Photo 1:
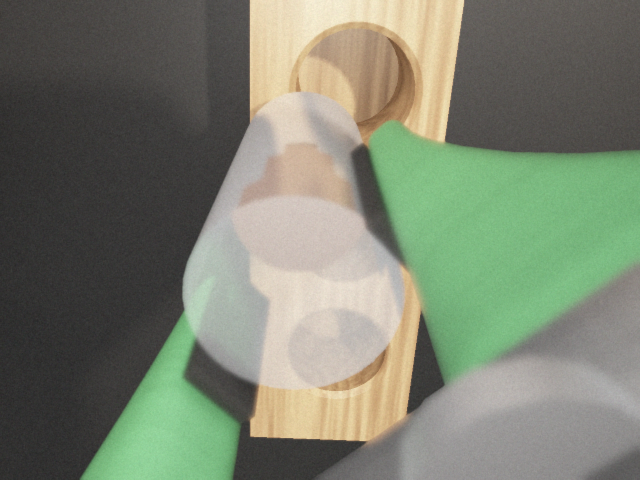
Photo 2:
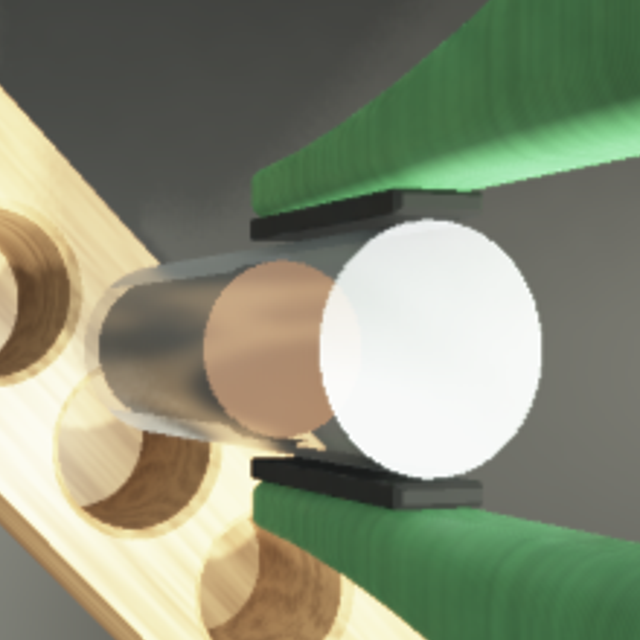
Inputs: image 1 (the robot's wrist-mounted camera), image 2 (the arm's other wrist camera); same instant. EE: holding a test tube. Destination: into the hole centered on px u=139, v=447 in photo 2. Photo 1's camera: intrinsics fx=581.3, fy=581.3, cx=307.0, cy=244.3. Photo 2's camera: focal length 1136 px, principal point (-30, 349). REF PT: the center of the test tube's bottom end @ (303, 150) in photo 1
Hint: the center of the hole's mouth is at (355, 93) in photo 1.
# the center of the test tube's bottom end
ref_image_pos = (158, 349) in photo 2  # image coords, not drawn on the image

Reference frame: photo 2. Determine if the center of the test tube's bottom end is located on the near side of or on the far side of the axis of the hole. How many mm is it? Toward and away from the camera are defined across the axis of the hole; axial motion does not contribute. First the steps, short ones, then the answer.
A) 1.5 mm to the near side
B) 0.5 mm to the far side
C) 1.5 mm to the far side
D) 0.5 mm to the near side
Tip at (158, 349), hole at (139, 447)
Gap along the axis ≈ 6.3 mm
Pushed straight in, it lands at (138, 349)
Its miss has a component of 10.5 px to the near side
Scale that way ≈ 7.07 px/mm
Offset = 10.5 / 7.07 = 1.5 mm
Final answer: A
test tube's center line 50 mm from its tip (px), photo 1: (294, 285)
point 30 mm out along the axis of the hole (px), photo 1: (370, 132)
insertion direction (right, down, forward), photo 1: [0.01, -0.41, 0.91]
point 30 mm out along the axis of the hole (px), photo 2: (254, 471)
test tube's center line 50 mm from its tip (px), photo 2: (411, 349)
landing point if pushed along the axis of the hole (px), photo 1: (303, 141)

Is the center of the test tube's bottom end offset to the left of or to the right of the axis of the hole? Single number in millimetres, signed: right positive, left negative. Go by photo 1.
-9.4

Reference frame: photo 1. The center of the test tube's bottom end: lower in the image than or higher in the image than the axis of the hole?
lower

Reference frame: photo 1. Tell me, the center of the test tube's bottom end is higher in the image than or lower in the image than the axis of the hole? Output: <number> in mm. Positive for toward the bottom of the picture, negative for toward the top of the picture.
+8.9
